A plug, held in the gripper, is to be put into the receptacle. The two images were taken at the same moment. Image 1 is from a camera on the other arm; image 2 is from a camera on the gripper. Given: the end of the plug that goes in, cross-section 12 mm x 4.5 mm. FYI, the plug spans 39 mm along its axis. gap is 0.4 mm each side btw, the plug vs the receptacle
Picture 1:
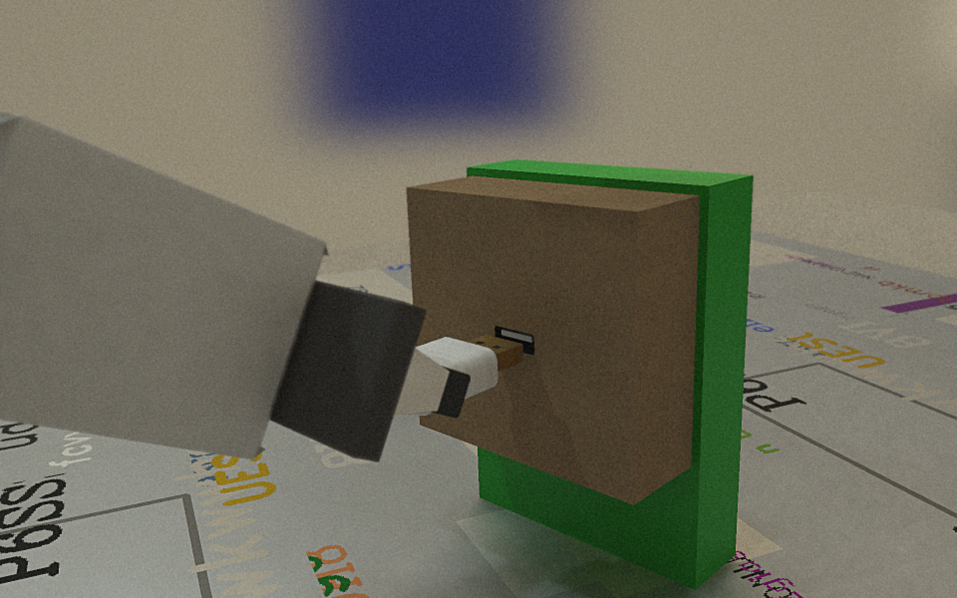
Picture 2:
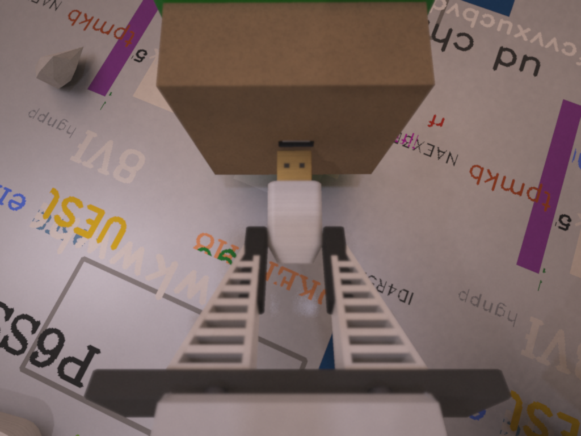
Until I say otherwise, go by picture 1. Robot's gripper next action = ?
Shift the plug 0.9 mm up in the image and 1.2 mm toward the camera. Then push it straight in.
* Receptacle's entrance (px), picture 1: [514, 340]
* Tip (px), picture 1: [504, 347]
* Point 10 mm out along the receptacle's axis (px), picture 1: [486, 350]
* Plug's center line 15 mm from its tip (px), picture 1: [460, 364]
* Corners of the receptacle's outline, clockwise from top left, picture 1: [494, 325], [534, 334], [534, 355], [495, 345]
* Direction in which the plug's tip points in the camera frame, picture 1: [0.69, -0.22, 0.69]
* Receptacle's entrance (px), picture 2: [296, 144]
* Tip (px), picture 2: [294, 152]
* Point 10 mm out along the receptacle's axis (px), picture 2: [296, 170]
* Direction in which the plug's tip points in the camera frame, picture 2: [-0.01, -0.98, 0.21]
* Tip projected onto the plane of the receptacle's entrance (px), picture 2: [294, 145]
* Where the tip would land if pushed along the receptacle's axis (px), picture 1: [512, 344]
